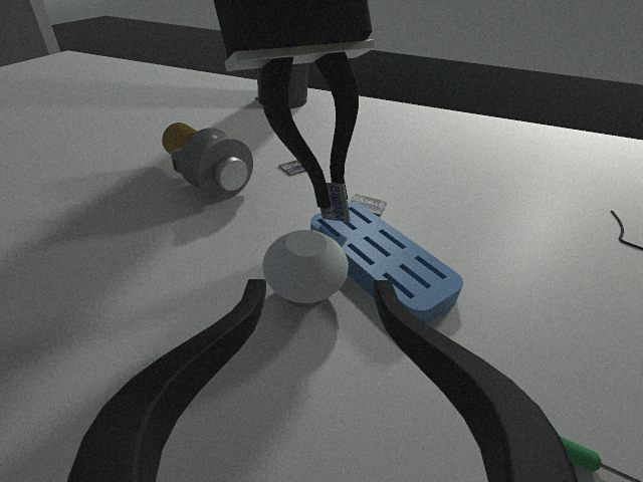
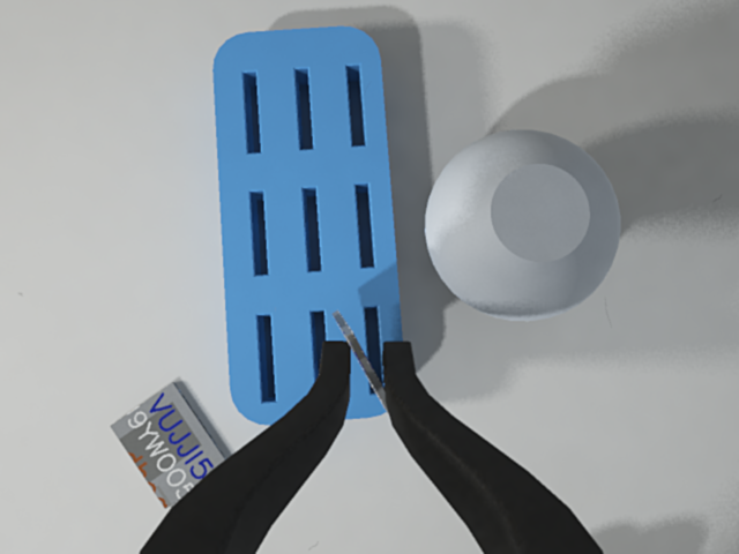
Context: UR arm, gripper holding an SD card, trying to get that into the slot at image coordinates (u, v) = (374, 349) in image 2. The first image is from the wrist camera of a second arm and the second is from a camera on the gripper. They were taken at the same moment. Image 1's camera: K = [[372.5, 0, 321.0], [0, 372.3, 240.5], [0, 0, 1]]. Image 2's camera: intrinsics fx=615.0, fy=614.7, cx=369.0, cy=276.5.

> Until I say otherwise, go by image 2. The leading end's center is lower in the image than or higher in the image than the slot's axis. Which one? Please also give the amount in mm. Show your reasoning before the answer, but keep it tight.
Leading end at (354, 346), slot at (374, 349)
Gap along the axis ≈ 5.8 mm
Pushed straight in, it lands at (354, 346)
Its miss has a component of 3.4 px toward the top of the picture
Scale that way ≈ 3.34 px/mm
Offset = 3.4 / 3.34 = 1.0 mm
So: 1.0 mm higher

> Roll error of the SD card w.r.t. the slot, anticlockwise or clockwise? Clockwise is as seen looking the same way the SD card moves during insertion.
Anticlockwise

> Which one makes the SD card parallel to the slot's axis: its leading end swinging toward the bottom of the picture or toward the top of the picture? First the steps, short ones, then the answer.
Leading end at (354, 346)
30 mm back along its center line: (371, 374)
If it were straight, that would be at (352, 349)
The difference has a component of 25.0 px toward the bottom of the picture
At about 4.14 px/mm, that's 25.0 / 4.14 = 6.0 mm
Its rear end leans asin(6.0 / 30) = 12° that way, so its leading end points toward the top of the picture
So: Down

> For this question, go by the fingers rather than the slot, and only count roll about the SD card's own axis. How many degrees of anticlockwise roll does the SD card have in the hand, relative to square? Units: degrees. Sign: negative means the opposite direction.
29
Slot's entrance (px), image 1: (328, 227)
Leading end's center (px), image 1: (336, 220)
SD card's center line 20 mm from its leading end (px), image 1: (332, 197)
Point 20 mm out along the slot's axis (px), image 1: (330, 206)
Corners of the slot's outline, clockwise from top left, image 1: (317, 220), (321, 218), (341, 235), (336, 236)
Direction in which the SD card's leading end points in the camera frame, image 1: [0.18, 0.82, 0.54]
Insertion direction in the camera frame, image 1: [-0.05, 0.78, 0.63]
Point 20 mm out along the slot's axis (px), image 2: (375, 352)
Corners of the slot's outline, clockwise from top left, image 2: (364, 307), (377, 306), (384, 392), (370, 394)
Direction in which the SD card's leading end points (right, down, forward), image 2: [-0.16, -0.11, 0.98]
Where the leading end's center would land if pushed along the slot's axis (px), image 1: (335, 225)
